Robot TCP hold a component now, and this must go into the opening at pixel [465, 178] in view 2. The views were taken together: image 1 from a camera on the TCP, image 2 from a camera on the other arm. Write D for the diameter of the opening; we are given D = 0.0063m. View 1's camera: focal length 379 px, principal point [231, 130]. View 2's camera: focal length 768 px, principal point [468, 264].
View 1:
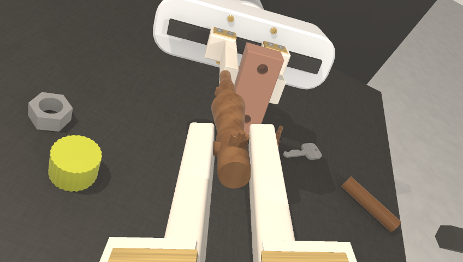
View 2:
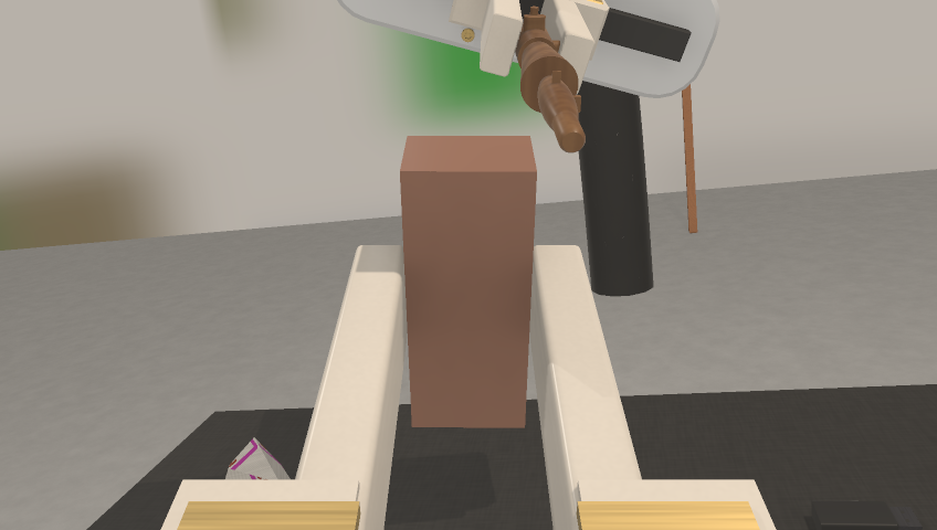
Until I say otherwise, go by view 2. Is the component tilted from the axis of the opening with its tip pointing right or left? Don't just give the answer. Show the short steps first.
Tip at [572, 142]
50 mm back along its center line: [543, 71]
If it were straight, that would be at [550, 72]
The difference has a component of 6.5 px left
At about 3.98 px/mm, that's 6.5 / 3.98 = 1.6 mm
Its tail end leans asin(1.6 / 50) = 2° that way, so its tip points right
=> Right
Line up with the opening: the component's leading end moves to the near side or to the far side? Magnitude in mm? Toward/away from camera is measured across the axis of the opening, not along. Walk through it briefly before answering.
View 2: tip at [572, 142], opening at [465, 178]
View 1: tip at [225, 74], opening at [262, 69]
Let g be the gap along the axis, d the offset away from view 2's camera, and s the offset to the right in view 2
s ≈ 20.5 mm
In view 2 it looks 7.5 mm out along the axis: 0.39 g - 0.9 d + 0.18 s = 7.5
In view 1 it looks -2.3 mm out along the axis: 0.35 g + 0.71 d - 0.61 s = -2.3
Solving: g = 20.1 mm, d = 4.5 mm
=> 4.5 mm to the near side
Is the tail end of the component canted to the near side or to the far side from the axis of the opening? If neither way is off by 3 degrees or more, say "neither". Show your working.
Tip at [572, 142]
50 mm back along its center line: [543, 71]
If it were straight, that would be at [550, 72]
The difference has a component of 2.7 px to the near side
At about 3.89 px/mm, that's 2.7 / 3.89 = 0.7 mm
Its tail end leans asin(0.7 / 50) = 1° that way, so its tip points to the far side
=> neither
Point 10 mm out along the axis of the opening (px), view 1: [264, 76]
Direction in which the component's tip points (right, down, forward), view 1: [-0.05, -0.49, 0.87]
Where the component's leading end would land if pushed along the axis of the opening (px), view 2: [586, 183]
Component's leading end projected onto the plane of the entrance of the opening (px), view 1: [225, 61]
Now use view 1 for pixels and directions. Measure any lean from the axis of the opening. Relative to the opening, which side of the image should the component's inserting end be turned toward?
Right
